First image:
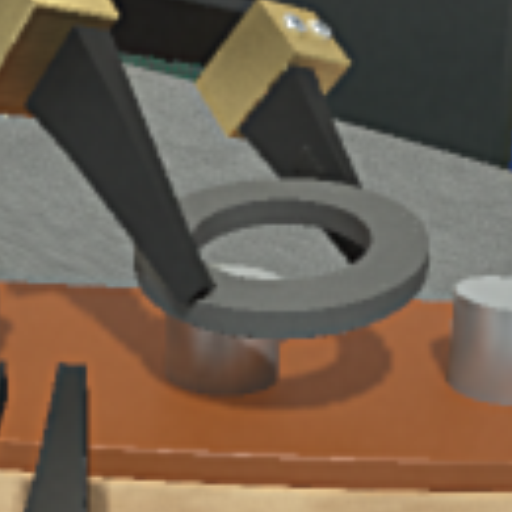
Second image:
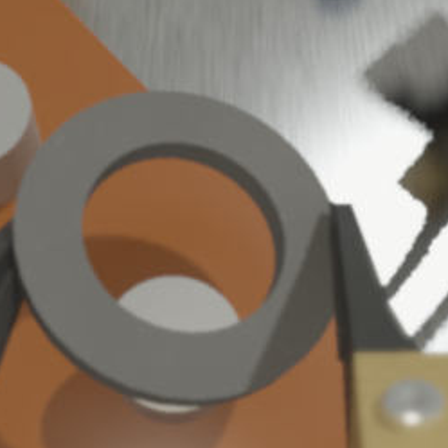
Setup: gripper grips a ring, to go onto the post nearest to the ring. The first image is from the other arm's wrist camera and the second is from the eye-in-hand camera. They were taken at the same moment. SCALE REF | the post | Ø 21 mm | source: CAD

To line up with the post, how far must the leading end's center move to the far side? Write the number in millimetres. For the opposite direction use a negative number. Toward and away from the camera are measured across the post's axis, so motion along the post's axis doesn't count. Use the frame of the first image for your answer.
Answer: 9.2

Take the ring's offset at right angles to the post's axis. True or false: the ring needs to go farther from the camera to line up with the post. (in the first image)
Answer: True

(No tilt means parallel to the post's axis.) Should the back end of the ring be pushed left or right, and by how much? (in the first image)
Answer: Right, 3.7°

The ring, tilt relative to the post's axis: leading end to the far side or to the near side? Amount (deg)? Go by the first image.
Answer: Far side, 11.9°

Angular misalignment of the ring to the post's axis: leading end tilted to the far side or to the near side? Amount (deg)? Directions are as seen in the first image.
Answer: Far side, 11.9°

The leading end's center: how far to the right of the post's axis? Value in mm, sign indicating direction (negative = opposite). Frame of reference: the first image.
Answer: 9.5

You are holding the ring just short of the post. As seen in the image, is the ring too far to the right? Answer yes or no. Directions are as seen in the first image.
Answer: Yes
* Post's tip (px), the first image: (225, 281)
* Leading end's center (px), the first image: (281, 262)
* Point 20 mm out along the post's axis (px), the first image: (229, 170)
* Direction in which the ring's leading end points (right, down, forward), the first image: [0.06, 0.89, 0.45]
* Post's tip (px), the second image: (173, 342)
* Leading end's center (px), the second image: (178, 246)
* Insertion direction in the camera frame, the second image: [-0.16, 0.48, 0.86]
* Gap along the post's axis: 6.5 mm
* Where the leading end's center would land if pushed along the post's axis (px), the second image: (177, 259)
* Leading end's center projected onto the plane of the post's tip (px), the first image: (279, 299)

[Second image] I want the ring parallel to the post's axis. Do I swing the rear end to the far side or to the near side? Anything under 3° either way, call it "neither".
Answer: Near side

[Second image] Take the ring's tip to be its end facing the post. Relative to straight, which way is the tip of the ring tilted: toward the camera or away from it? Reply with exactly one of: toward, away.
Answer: toward

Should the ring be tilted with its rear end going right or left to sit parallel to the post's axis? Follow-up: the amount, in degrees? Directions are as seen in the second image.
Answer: Left, 11.1°

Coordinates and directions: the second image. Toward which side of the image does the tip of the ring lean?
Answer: Left
